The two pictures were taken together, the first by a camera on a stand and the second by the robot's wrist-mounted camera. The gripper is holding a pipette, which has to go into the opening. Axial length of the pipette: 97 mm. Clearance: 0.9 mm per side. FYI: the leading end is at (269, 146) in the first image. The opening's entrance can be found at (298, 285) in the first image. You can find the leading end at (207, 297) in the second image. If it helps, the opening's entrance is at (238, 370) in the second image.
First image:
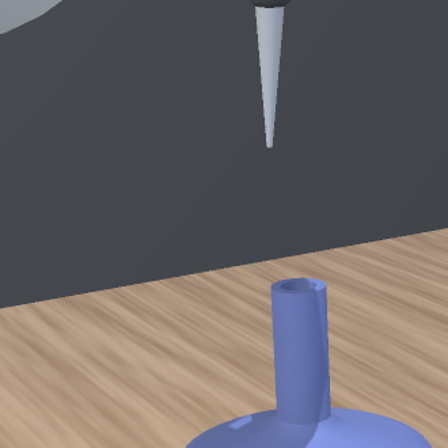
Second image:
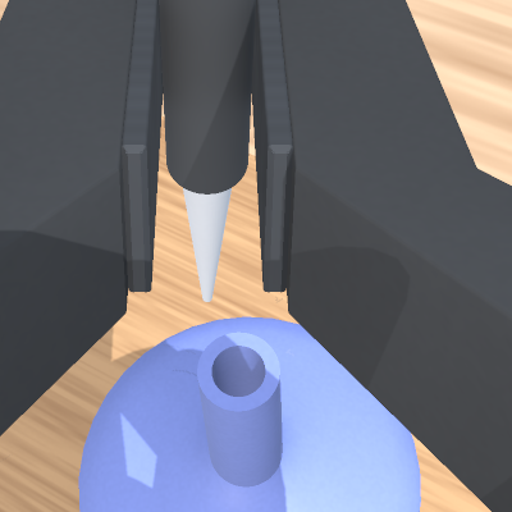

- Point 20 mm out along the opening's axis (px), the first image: (294, 190)
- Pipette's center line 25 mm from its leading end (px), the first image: (269, 18)
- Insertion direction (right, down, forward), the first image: [0.05, 0.95, 0.31]
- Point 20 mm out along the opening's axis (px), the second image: (232, 301)
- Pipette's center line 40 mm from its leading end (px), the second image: (207, 86)
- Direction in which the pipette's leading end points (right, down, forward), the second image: [0.00, 0.66, 0.75]
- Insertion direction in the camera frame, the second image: [0.06, 0.66, 0.75]
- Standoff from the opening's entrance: 29.6 mm
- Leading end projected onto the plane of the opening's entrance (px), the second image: (220, 402)
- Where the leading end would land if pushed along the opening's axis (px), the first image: (276, 289)

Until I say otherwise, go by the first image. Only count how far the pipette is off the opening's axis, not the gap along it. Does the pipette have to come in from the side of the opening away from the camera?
No

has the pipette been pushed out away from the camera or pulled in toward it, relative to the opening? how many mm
pulled in toward the camera, 2.2 mm

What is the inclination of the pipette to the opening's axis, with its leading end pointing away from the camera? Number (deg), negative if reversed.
2.3

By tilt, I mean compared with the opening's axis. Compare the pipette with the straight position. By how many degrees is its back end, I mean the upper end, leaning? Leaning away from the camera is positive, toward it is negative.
-2.3°

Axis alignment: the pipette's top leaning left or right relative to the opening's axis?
Right

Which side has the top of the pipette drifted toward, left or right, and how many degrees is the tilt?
Right, 2.7°
